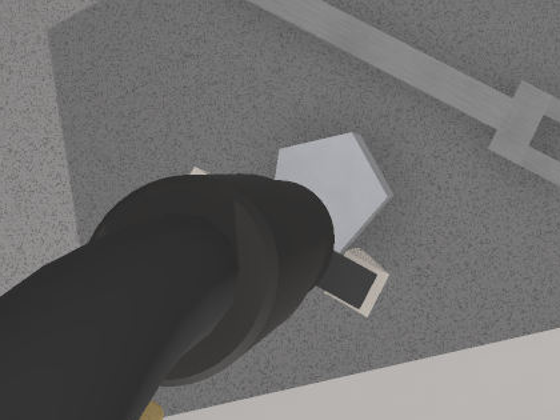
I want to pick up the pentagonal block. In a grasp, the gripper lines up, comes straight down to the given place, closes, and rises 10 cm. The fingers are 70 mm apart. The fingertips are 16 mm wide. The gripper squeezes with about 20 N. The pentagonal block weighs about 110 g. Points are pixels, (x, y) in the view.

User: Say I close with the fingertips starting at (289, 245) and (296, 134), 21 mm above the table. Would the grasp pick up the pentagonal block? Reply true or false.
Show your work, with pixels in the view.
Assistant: Way in: clear.
The fingers overlap it by 12 mm from their tips.
Width at the pads: 58 mm
Once gripped, the pads press on it about 20° from head-on.
Weight: about 110 g
Center of mass: (330, 190), 24 mm horizontally from the middle of where it's gripped
The pads can hold that.
Answer: true
